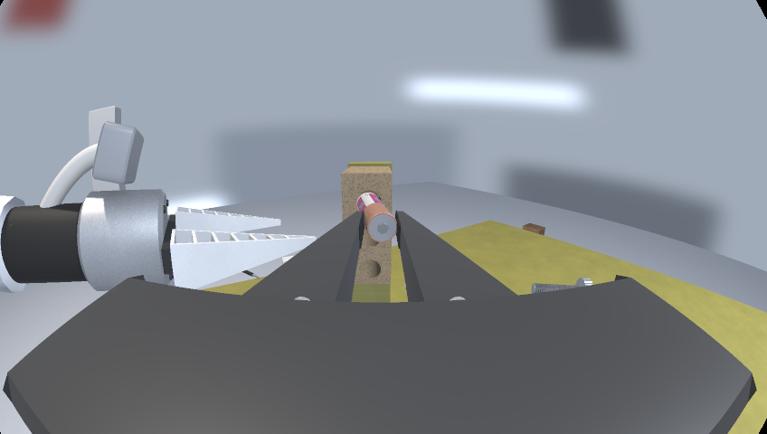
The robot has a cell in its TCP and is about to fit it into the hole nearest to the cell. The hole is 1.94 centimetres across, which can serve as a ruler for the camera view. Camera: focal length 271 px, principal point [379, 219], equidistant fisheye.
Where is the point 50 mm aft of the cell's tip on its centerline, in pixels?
[378, 220]
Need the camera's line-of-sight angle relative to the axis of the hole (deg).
12 deg
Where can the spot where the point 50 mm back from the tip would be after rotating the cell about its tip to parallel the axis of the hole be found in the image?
[364, 220]
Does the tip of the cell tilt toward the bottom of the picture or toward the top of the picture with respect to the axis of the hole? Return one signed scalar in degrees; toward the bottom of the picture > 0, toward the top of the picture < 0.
-1
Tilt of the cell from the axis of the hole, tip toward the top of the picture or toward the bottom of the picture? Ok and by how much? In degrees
up, 1 deg
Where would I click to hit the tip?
[367, 203]
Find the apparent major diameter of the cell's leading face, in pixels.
22 px
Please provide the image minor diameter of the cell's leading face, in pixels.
22 px
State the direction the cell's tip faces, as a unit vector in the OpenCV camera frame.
[-0.17, -0.28, 0.95]
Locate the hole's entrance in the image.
[369, 201]
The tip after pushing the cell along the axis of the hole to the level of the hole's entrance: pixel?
[368, 201]
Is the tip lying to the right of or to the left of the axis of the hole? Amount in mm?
left, 1.0 mm
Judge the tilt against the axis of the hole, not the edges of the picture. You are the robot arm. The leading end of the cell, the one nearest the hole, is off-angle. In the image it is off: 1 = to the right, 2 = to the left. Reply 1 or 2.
2
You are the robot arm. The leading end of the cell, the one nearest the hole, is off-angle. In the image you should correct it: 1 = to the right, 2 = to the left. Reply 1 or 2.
1
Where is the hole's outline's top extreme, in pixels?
[369, 190]
